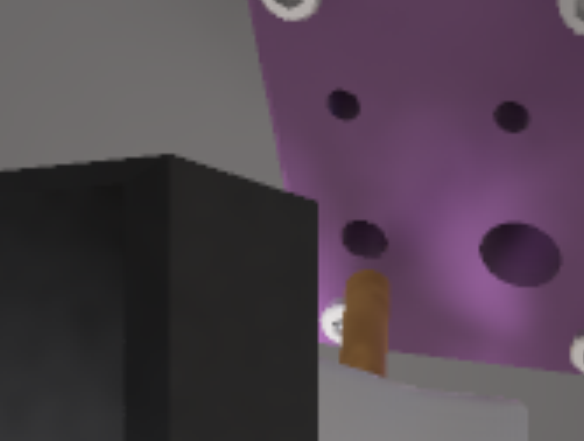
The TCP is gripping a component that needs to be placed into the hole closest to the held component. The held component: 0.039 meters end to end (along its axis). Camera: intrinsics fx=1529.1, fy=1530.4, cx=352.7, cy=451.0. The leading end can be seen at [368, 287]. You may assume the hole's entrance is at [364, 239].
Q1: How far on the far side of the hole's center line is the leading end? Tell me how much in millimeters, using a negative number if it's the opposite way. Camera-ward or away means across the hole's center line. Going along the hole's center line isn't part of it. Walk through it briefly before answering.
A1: Leading end at [368, 287], hole at [364, 239]
Gap along the axis ≈ 2.4 mm
Pushed straight in, it lands at [374, 273]
Its miss has a component of 26.0 px to the far side
Scale that way ≈ 6.77 px/mm
Offset = 26.0 / 6.77 = 3.8 mm
=> +3.8

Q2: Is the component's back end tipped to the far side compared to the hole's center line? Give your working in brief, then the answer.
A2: Leading end at [368, 287]
10 mm back along its center line: [363, 347]
If it were straight, that would be at [339, 351]
The difference has a component of 11.2 px to the near side
At about 6.61 px/mm, that's 11.2 / 6.61 = 1.7 mm
Its back end leans asin(1.7 / 10) = 10° that way, so its leading end points to the far side
=> no

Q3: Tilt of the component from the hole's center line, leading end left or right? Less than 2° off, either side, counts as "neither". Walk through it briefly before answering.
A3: Leading end at [368, 287]
10 mm back along its center line: [363, 347]
If it were straight, that would be at [339, 351]
The difference has a component of 20.2 px right
At about 9.77 px/mm, that's 20.2 / 9.77 = 2.1 mm
Its back end leans asin(2.1 / 10) = 12° that way, so its leading end points left
=> left

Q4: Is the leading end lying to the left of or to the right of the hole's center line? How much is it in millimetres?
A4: right, 2.5 mm
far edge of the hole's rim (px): [357, 255]
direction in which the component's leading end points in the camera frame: [0.05, -0.68, 0.73]
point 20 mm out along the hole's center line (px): [304, 369]
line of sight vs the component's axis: 37°
